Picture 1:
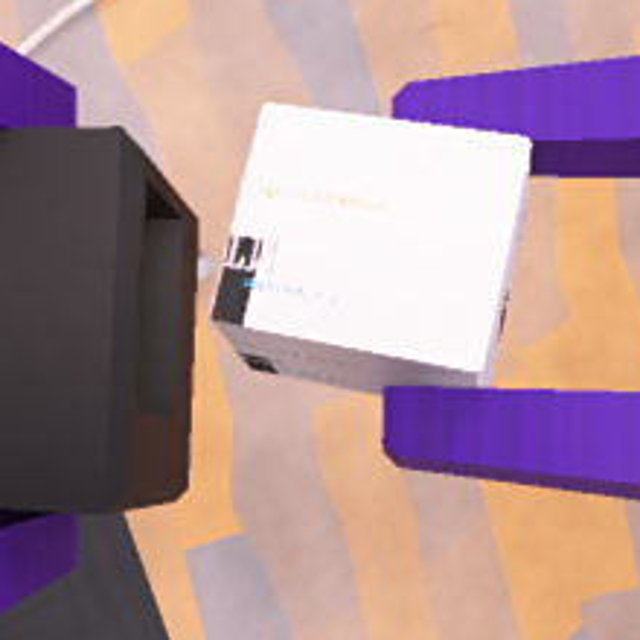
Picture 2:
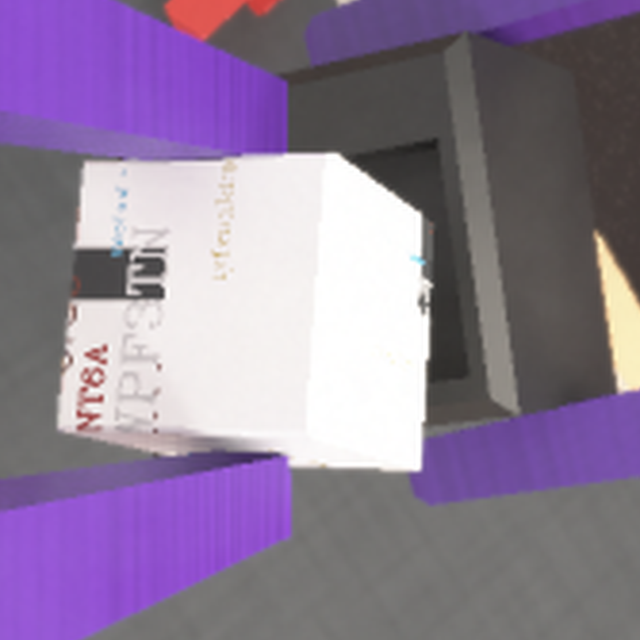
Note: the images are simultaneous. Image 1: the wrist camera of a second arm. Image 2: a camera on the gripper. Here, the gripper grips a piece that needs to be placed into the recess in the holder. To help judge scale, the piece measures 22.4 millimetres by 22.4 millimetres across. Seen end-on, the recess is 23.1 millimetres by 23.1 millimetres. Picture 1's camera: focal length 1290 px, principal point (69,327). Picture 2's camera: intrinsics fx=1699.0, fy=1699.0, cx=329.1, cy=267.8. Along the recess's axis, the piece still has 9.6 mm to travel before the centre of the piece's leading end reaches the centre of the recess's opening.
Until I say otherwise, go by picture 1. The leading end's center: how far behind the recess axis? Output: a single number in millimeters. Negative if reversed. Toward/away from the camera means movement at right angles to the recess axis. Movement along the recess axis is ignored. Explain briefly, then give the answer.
Picture 1: leading end at (253,243), recess at (161,306)
Picture 2: leading end at (314,345), recess at (345,274)
Let g be the gap along the axis, d the offset away from picture 1's camera, and s the offset downward in picture 1
s ≈ -6.8 mm
In picture 1 it looks 9.5 mm out along the axis: 0.98 g + 0.18 d = 9.5
In picture 2 it looks 2.7 mm out along the axis: 0.44 g + 0.85 d + 0.28 s = 2.7
Solving: g = 9.6 mm, d = 0.4 mm
So: +0.4
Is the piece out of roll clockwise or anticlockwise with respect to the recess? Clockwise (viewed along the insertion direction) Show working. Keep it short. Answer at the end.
Across its leading end, its midline runs from (229,341) to (277,148)
Matched to the recess, that would run from (232,344) to (274,144)
So it's rolled about 8° clockwise
So: Clockwise
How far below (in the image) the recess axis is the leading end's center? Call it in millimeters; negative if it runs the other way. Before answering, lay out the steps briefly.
Leading end at (253,243), recess at (161,306)
Gap along the axis ≈ 9.6 mm
Pushed straight in, it lands at (163,243)
Its miss has a component of 63.9 px toward the top of the picture
Scale that way ≈ 9.38 px/mm
Offset = 63.9 / 9.38 = 6.8 mm
So: -6.8
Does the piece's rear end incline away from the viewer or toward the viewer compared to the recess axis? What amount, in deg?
Toward, 7°
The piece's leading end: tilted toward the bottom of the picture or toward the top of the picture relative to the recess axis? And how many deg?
Up, 9°
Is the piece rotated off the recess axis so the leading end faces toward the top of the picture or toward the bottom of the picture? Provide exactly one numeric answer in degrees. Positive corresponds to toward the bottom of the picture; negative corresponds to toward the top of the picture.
-9
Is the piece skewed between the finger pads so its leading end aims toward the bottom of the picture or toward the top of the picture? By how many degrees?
Up, 11°
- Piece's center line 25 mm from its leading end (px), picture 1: (498,286)
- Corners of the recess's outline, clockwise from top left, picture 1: (146,176), (183,219), (175,419), (135,411)
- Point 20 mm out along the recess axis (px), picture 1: (352,311)
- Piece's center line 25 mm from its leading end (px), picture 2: (194,294)
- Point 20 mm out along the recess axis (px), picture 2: (246,271)
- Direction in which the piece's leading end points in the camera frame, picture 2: [0.37, 0.20, 0.90]
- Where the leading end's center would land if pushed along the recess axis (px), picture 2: (358,343)
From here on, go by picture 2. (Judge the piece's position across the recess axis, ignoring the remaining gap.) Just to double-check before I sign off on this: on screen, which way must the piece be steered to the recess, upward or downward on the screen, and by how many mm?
Upward, 6.7 mm
